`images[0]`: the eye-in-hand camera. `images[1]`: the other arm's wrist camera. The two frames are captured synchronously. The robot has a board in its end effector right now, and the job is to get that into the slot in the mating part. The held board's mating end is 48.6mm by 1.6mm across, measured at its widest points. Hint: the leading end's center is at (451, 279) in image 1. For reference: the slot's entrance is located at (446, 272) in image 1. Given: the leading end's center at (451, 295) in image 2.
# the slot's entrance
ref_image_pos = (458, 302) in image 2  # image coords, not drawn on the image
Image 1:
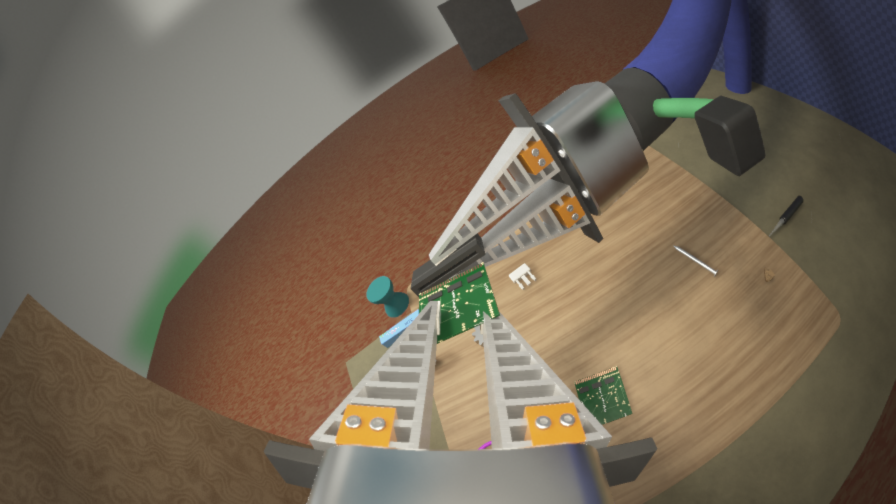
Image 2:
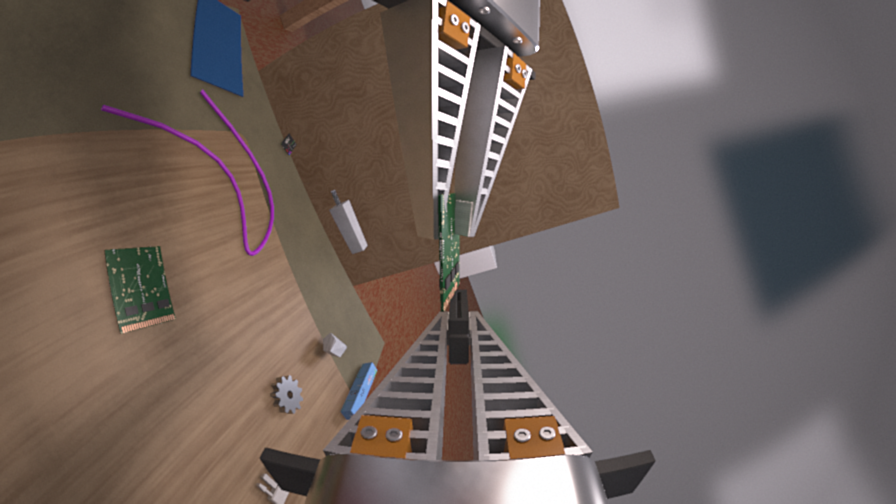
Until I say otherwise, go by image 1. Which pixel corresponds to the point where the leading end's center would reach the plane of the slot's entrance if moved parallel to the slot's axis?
(450, 276)

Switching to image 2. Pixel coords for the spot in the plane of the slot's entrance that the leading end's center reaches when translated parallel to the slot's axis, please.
(451, 302)

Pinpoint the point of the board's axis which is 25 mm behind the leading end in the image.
(450, 250)

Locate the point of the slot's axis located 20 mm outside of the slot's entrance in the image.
(458, 267)

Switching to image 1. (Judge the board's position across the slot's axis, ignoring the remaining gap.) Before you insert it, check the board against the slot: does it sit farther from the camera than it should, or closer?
Farther

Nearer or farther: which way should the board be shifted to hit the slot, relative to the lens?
Nearer

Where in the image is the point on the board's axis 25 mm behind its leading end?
(453, 301)

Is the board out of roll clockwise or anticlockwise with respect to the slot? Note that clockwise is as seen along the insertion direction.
Clockwise

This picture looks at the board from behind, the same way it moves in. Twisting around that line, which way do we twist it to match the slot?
Counterclockwise.

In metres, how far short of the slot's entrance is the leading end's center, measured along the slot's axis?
0.0041 m

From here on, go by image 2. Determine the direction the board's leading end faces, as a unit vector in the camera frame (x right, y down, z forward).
[0.02, 0.98, 0.20]

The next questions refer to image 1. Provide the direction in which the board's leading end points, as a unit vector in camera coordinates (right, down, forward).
[-0.06, -0.45, 0.89]

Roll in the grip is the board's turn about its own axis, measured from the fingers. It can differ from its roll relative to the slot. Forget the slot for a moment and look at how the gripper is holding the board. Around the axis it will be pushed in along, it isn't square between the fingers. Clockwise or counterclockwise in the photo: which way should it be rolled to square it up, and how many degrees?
clockwise, 27 degrees

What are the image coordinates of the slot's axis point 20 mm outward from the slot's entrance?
(446, 289)

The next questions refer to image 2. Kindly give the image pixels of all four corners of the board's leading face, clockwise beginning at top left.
(457, 283), (459, 283), (444, 312), (440, 311)

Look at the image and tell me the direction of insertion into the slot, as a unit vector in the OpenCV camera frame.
[0.01, 0.99, 0.14]

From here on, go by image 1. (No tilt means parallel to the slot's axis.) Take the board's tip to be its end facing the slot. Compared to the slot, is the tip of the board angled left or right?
Left.
